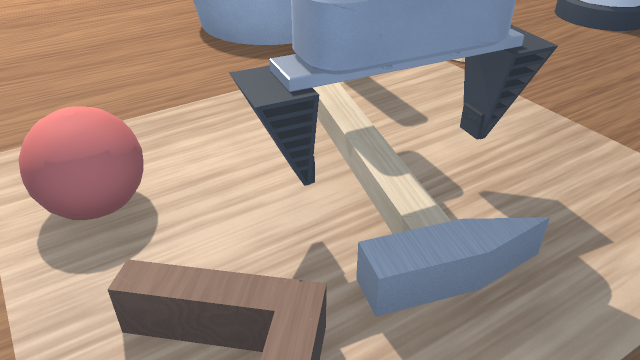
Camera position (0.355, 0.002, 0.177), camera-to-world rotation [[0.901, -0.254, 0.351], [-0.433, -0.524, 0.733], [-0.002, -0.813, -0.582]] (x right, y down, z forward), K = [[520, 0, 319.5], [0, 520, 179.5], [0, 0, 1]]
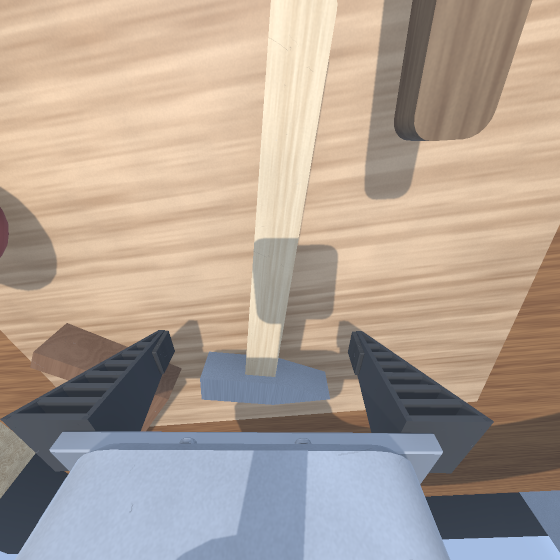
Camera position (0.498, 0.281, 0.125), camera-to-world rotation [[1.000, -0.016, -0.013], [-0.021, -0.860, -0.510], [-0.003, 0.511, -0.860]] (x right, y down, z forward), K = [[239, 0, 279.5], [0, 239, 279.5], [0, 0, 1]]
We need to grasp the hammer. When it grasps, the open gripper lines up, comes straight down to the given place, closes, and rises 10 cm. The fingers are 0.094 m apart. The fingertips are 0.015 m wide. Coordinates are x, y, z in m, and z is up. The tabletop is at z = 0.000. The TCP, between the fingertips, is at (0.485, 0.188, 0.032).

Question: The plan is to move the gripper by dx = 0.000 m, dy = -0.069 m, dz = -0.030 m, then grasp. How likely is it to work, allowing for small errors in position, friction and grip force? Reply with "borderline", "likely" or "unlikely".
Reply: borderline
